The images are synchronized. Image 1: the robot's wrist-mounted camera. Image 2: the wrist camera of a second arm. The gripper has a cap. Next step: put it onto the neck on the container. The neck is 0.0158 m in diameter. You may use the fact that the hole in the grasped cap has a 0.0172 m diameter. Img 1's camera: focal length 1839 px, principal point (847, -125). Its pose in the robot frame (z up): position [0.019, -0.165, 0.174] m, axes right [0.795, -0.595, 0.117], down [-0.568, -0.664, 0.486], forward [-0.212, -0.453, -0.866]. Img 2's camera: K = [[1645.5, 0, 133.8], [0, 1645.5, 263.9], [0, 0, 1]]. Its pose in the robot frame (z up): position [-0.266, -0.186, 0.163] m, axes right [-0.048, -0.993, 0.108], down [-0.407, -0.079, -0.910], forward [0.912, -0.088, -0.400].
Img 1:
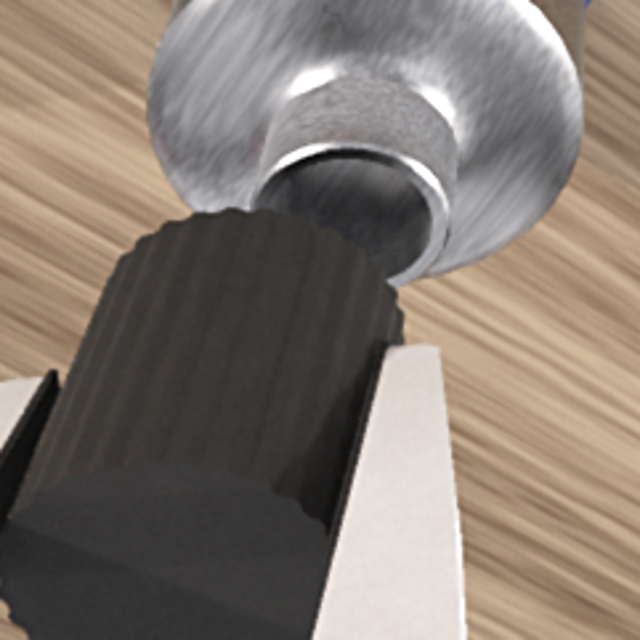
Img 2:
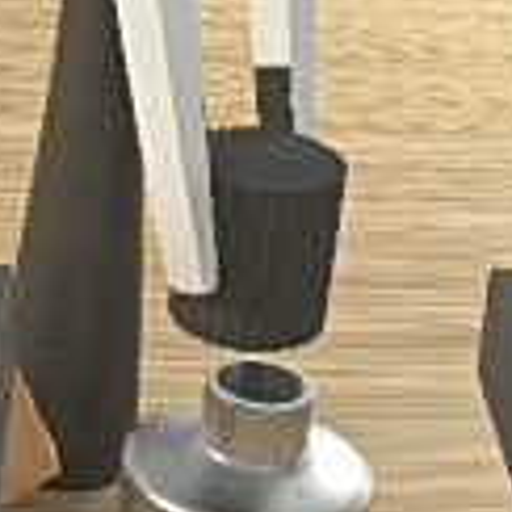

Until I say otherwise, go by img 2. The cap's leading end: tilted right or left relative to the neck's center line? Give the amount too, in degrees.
right, 1 degree
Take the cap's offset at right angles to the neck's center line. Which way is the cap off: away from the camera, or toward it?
toward
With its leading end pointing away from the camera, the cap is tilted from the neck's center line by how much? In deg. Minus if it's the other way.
3
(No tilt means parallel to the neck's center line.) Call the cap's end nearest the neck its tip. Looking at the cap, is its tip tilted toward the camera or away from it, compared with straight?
away
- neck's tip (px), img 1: (350, 223)
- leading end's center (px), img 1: (255, 322)
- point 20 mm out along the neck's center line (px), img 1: (316, 408)
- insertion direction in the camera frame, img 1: [-0.12, -0.49, 0.87]
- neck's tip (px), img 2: (261, 382)
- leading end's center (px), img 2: (246, 314)
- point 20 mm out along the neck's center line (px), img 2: (281, 254)
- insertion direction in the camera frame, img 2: [-0.11, 0.91, 0.40]
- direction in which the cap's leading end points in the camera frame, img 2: [-0.08, 0.89, 0.44]
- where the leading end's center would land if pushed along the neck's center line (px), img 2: (234, 391)
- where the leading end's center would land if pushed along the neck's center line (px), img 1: (280, 216)
